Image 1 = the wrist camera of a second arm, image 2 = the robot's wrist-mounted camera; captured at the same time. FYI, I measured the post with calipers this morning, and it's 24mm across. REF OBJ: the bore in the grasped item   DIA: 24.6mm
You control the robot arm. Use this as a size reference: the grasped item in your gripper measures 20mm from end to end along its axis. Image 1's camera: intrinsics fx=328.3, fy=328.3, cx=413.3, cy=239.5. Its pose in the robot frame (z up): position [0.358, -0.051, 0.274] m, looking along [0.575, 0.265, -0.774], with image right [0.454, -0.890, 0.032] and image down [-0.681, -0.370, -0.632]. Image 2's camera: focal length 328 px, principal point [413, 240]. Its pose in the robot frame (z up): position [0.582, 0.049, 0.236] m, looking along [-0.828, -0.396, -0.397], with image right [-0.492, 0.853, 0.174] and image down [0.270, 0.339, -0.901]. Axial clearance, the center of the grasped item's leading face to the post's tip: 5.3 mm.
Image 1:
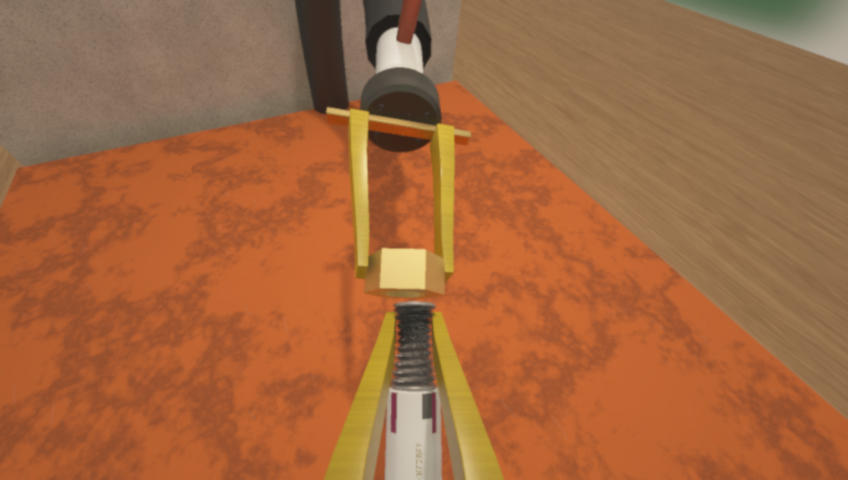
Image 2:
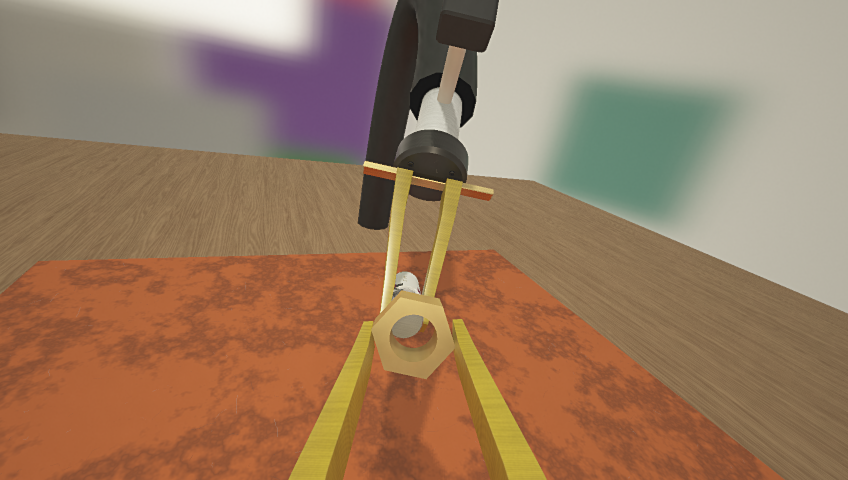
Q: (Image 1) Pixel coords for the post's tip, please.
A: [414, 303]
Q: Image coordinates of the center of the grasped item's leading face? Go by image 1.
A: [403, 294]
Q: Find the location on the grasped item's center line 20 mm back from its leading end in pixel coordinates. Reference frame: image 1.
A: [405, 258]
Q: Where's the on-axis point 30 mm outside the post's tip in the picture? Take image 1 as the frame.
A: [414, 250]
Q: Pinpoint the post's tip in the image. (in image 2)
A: [403, 319]
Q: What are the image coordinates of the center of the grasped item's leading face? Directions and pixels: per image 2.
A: [413, 326]
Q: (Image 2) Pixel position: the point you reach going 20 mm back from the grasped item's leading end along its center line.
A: [413, 338]
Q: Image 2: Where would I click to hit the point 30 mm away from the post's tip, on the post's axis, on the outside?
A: [403, 336]
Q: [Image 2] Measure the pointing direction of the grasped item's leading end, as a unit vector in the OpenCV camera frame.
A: [-0.01, -0.03, 1.00]
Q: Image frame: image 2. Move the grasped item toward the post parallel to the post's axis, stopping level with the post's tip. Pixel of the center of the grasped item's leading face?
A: [412, 324]
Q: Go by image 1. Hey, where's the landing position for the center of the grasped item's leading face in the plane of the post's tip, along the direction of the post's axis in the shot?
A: [403, 304]
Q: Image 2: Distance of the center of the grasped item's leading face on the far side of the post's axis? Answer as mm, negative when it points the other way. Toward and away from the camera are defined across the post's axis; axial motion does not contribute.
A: 2.8
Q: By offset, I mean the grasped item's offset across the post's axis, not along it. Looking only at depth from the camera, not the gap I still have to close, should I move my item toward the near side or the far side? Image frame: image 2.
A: Toward the near side.
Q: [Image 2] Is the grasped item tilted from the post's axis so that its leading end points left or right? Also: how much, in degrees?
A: right, 0.9°
